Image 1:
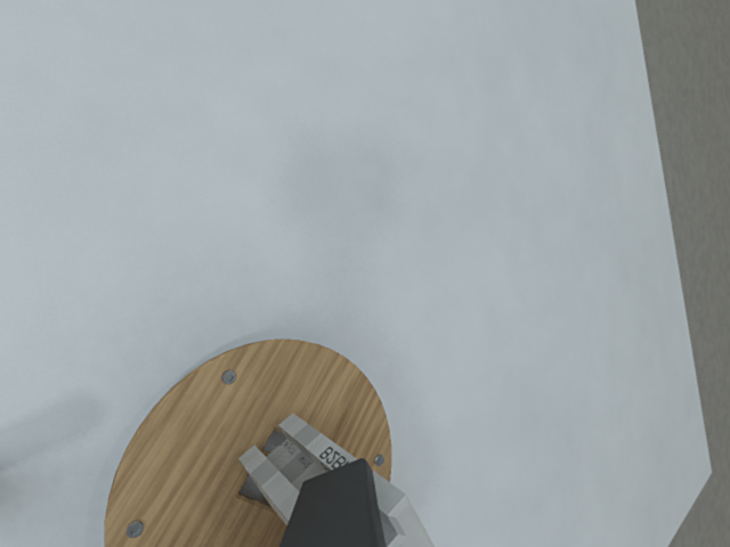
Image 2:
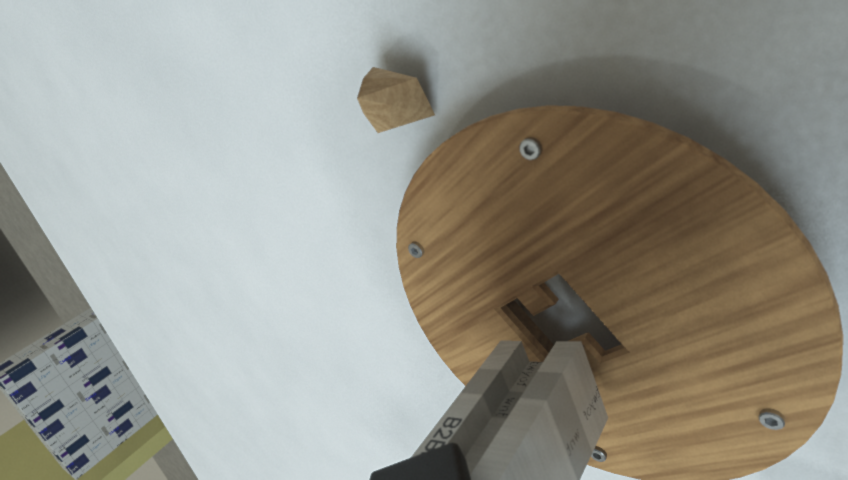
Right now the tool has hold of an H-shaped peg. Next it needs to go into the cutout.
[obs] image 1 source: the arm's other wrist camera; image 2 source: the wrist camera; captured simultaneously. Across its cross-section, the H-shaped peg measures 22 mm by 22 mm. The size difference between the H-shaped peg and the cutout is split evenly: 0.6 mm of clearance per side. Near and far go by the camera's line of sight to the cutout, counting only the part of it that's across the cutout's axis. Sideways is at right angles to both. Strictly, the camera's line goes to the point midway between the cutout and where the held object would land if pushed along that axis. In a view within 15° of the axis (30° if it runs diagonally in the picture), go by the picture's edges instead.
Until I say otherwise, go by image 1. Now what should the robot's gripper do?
Tilt the H-shaped peg's tail end 3.3° toward the top of the picture, pivoting on its leading end. Twist it 24.6° counterclockwise, as seen from its tail end. Move the H-shaped peg 3.5 mm toward the bottom of the picture and 8.8 mm to the far side. Then guide it straight in.
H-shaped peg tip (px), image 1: (280,457)
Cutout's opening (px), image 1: (283,473)
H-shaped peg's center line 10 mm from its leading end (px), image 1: (293,469)
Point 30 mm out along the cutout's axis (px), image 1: (324,508)
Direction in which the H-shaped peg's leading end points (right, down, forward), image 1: [-0.55, -0.03, 0.83]
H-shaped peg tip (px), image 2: (554,375)
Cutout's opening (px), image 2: (557,328)
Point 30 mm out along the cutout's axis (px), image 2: (500,414)
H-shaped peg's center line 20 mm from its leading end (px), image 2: (520,431)
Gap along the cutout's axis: 6.4 mm
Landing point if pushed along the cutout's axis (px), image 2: (564,358)
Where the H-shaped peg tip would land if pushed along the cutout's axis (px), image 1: (273,451)
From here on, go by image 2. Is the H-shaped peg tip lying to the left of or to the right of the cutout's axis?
Right
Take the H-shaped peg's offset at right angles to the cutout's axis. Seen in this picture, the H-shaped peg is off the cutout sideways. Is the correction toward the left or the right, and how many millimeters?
Toward the left, 5.4 mm
